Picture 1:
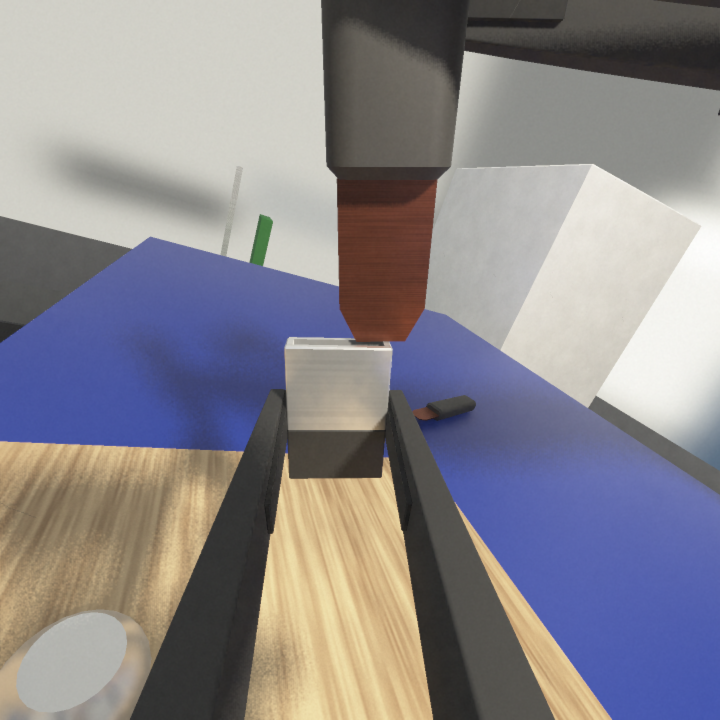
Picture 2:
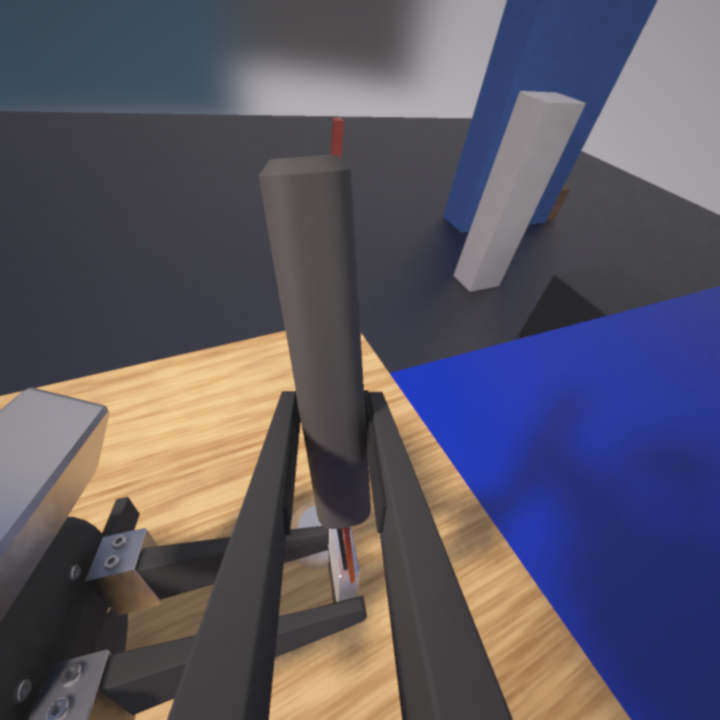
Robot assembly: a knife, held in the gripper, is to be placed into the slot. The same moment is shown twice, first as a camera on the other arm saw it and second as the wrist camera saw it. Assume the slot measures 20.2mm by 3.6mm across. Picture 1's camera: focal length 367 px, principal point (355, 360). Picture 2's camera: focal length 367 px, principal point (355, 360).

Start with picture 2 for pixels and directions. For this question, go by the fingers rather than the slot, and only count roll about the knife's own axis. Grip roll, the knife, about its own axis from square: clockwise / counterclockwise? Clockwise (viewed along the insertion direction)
Counterclockwise
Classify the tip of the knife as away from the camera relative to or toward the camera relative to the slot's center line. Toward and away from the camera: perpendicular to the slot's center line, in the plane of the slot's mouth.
Toward
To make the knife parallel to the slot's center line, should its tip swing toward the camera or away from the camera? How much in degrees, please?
Away, 1.0°
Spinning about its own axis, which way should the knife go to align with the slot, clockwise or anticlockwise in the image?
It should go anticlockwise.
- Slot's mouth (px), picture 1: (338, 342)
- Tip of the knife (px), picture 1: (380, 340)
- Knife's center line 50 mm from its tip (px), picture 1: (391, 58)
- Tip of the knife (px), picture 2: (349, 566)
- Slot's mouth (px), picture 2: (343, 541)
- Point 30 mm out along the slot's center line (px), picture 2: (347, 482)
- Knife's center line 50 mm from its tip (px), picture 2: (336, 453)
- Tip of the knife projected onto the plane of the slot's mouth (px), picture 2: (349, 567)
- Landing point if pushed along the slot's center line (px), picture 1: (380, 342)
